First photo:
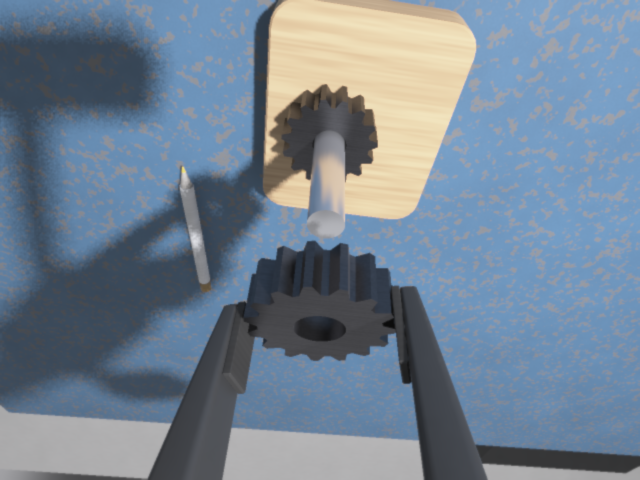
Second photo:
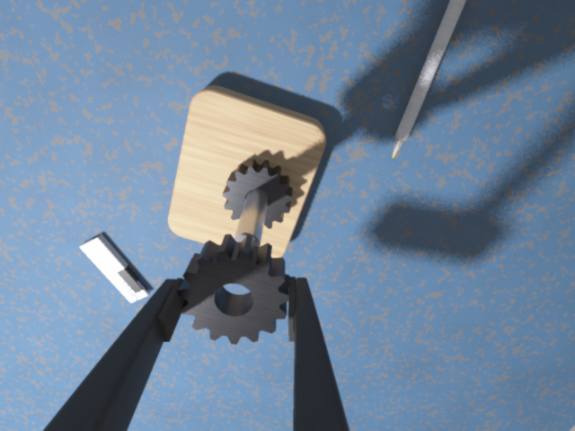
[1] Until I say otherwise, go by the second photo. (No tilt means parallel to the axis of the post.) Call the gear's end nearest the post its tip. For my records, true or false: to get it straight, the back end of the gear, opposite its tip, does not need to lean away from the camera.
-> False

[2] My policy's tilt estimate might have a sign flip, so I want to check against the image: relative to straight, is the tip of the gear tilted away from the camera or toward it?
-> The tip is tilted away from the camera.

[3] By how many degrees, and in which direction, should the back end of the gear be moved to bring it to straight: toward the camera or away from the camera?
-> 5.1°, away from the camera
